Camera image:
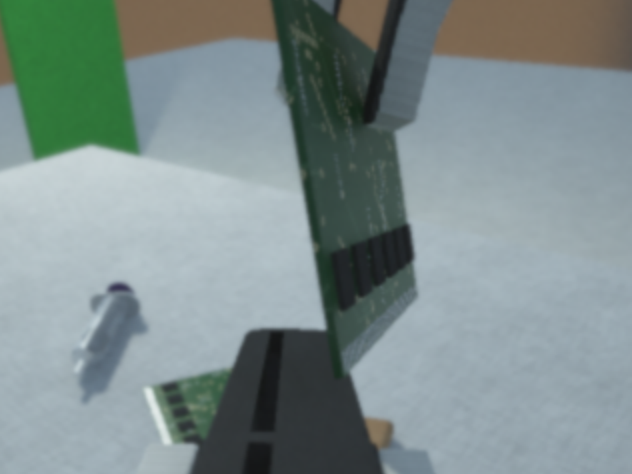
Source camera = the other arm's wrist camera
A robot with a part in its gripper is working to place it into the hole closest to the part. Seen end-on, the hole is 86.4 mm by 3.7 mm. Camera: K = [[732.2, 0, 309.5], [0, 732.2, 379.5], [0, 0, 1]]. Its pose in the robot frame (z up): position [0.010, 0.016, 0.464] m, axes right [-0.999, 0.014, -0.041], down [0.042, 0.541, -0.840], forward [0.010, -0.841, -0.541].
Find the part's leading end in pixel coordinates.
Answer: (386, 328)
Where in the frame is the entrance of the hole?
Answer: (271, 367)
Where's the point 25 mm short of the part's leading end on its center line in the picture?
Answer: (368, 208)
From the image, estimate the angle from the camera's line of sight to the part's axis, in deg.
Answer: 81°
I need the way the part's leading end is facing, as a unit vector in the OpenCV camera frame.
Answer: [0.17, 0.96, 0.21]
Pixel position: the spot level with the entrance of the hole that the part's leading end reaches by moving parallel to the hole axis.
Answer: (384, 366)
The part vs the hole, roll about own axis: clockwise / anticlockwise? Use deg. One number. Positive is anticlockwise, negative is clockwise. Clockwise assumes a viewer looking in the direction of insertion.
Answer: -17
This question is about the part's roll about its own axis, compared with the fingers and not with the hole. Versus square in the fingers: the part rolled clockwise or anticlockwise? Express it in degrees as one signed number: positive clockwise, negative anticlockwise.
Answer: 22
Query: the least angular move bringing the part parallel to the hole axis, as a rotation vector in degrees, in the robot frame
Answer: [-1, -11, -4]
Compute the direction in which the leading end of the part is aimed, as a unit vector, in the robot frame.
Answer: [-0.13, 0.34, -0.93]
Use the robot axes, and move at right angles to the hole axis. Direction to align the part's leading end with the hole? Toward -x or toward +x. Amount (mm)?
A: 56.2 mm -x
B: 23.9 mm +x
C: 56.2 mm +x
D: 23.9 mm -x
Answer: B
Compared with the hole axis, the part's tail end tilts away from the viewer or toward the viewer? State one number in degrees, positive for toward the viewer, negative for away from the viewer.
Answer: -1
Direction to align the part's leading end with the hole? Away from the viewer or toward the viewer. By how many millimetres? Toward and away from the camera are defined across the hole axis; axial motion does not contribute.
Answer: Toward, 4.9 mm
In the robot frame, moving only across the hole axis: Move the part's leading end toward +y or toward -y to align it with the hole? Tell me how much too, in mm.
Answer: +y, 3.3 mm
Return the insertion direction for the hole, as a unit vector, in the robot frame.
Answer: [0.07, 0.32, -0.94]
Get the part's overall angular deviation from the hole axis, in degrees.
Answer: 12°
